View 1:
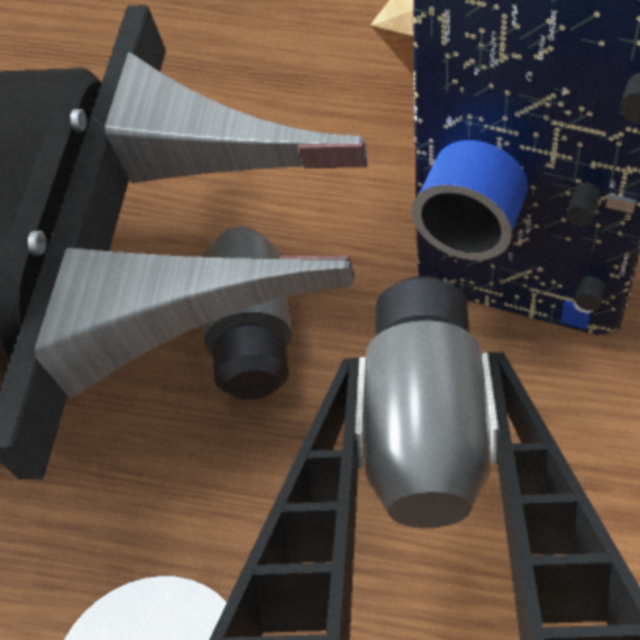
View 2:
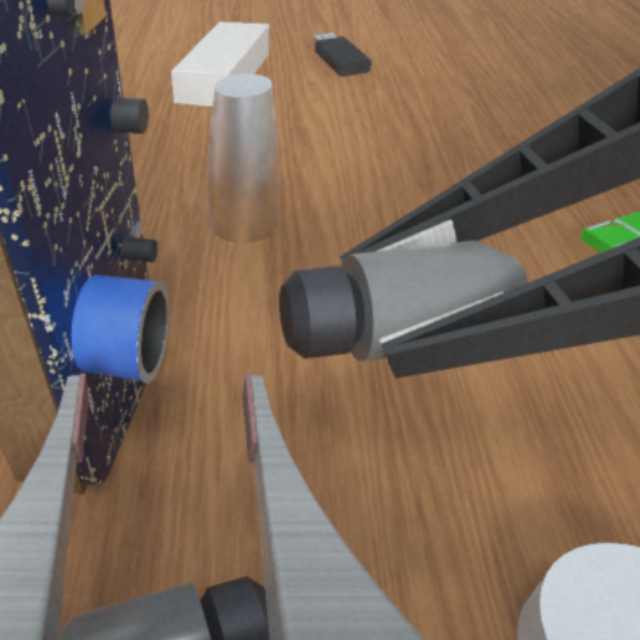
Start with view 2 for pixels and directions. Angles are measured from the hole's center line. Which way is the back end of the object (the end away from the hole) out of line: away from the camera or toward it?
Away from the camera
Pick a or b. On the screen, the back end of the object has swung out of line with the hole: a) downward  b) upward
b
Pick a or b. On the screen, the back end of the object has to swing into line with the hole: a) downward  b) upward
a
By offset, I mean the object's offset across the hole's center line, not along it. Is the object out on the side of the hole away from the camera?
No
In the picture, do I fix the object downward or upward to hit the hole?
Fix it downward in the picture.
